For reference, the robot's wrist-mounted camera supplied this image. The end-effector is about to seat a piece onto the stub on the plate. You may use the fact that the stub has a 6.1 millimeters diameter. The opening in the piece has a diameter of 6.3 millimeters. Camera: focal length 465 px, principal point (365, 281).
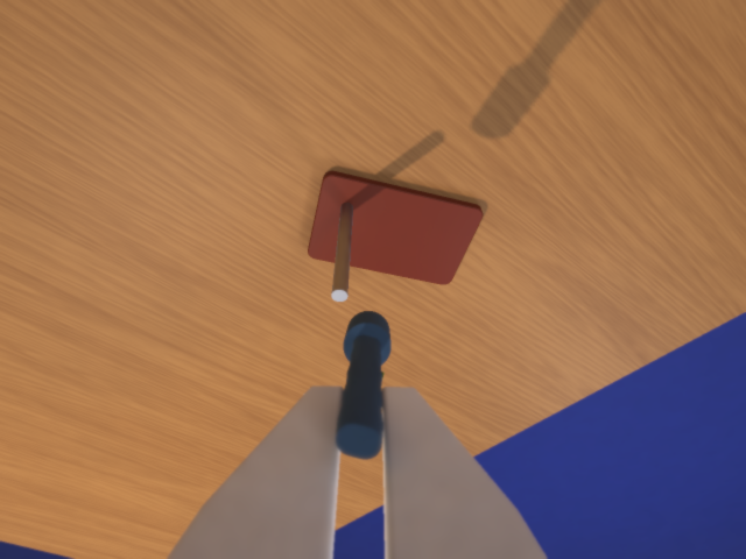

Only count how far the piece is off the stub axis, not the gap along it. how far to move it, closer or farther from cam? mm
closer, 2.7 mm
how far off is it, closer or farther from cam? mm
farther, 2.7 mm
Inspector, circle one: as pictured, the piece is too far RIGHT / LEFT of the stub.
Right
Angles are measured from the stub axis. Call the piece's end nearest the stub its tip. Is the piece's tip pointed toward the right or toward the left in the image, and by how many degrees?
Toward the right, 2.5°
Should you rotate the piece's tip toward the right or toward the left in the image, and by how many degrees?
Toward the left, 2.5°
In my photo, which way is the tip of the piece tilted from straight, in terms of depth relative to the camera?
Away from the camera
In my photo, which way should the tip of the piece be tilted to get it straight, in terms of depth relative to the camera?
Toward the camera
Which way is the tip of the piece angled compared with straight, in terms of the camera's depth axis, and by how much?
Away from the camera, 32.4°
